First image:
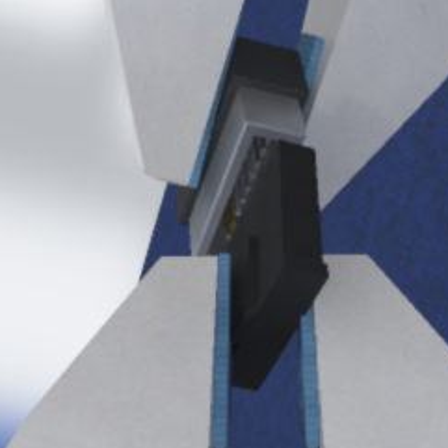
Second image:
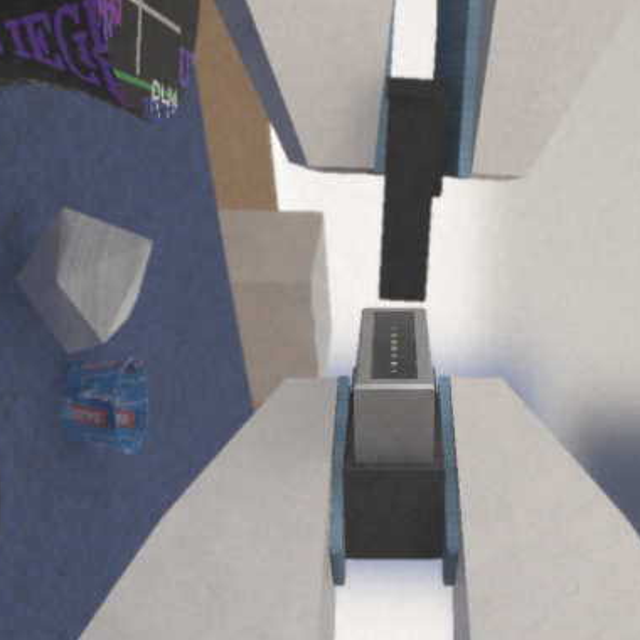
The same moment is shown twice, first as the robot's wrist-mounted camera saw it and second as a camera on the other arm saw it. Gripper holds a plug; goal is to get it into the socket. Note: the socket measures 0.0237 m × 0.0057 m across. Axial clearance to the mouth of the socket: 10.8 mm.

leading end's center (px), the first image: (267, 201)
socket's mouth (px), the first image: (246, 201)
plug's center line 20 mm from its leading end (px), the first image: (269, 315)
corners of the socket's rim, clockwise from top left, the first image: (253, 135), (290, 143), (240, 260), (206, 254)
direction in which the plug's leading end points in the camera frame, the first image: [-0.02, -0.79, 0.61]
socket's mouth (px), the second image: (394, 341)
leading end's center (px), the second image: (400, 282)
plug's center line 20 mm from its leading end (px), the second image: (410, 110)
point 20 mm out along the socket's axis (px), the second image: (394, 190)
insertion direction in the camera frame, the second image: [0.00, 0.89, 0.45]
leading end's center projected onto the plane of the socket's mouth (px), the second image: (400, 367)
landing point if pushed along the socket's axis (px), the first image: (259, 156)
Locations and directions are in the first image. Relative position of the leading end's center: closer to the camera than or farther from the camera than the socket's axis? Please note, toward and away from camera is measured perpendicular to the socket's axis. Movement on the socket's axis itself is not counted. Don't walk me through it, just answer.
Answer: closer
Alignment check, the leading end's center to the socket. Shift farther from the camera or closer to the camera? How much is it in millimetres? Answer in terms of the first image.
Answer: farther, 7.9 mm
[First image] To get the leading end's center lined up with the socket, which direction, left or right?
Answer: left
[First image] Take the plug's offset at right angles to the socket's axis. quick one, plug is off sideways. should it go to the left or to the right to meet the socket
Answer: to the left
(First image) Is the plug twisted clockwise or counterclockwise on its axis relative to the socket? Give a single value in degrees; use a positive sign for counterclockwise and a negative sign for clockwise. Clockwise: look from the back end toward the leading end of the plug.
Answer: 0
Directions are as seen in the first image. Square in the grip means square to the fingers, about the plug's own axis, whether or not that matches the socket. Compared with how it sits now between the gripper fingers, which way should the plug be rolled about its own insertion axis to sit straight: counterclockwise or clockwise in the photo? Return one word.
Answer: counterclockwise
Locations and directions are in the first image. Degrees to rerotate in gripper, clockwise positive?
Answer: -20°
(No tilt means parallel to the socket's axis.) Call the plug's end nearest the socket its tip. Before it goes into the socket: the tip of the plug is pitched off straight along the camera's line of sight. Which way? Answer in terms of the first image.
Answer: Toward the lens
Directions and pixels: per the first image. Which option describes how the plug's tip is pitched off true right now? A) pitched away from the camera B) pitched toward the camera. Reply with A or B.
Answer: B
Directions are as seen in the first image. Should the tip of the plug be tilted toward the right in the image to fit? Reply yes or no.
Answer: no
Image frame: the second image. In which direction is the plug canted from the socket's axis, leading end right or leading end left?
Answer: left
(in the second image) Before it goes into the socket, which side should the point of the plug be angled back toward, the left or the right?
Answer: It should be angled back toward the right.
